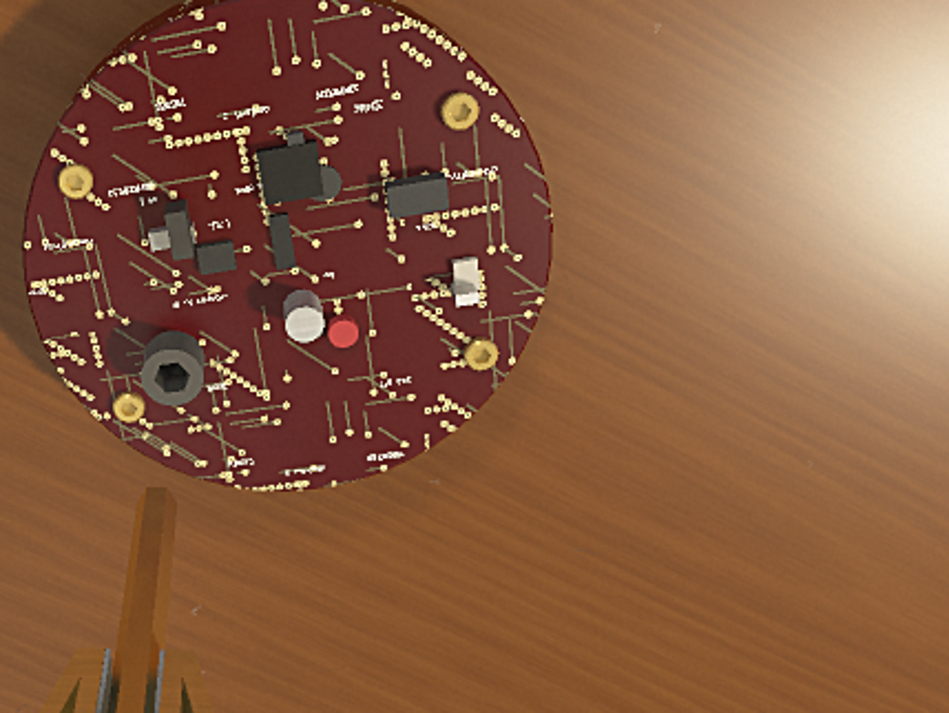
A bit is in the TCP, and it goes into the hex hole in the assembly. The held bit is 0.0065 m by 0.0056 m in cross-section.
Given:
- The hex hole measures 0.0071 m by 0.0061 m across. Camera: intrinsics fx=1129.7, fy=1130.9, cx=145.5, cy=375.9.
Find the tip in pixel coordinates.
[157, 501]
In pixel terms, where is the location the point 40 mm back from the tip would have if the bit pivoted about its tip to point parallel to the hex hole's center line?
[138, 668]
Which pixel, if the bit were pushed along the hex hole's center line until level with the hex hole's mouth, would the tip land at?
[170, 386]
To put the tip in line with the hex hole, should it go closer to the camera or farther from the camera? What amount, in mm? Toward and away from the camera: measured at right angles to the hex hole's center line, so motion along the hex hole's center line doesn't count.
Closer, 2 mm
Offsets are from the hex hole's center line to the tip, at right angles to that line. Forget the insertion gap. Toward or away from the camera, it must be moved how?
Toward the camera
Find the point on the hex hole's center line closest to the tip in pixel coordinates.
[159, 490]
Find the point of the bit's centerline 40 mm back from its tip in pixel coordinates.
[138, 668]
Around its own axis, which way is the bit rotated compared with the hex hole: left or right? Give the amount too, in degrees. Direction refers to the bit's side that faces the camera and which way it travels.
Right, 9°
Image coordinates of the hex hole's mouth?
[172, 377]
